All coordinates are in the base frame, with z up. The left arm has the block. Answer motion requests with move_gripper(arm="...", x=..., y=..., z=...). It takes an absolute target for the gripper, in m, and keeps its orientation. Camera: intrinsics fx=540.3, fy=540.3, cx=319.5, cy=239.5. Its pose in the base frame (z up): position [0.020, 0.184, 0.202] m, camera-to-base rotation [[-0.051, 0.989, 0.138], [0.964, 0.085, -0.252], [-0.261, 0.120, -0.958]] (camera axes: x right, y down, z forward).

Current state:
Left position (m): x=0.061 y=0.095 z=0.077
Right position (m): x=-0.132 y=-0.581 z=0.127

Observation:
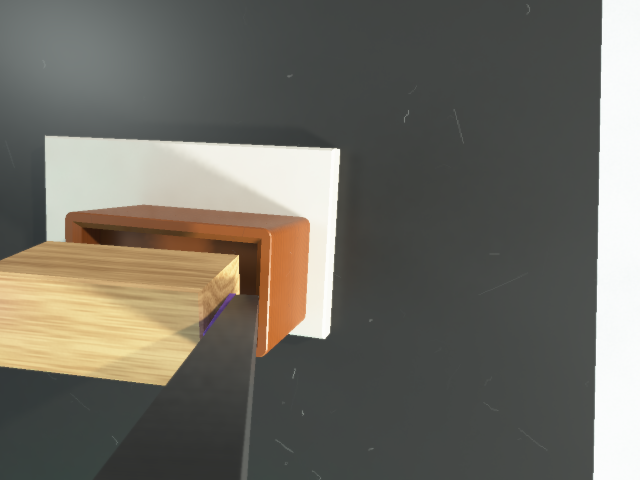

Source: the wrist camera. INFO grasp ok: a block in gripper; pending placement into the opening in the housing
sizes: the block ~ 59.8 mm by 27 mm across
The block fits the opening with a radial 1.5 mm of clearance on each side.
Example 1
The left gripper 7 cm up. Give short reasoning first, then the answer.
Now at x=0.061 y=0.095 z=0.077
Move by x=0.000 y=0.000 z=0.070
x: 0.061 + 0.000 = 0.061
y: 0.095 + 0.000 = 0.095
z: 0.077 + 0.070 = 0.147
Answer: move_gripper(arm="left", x=0.061, y=0.095, z=0.147)

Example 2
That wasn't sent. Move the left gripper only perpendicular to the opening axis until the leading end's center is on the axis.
move_gripper(arm="left", x=0.061, y=0.094, z=0.077)
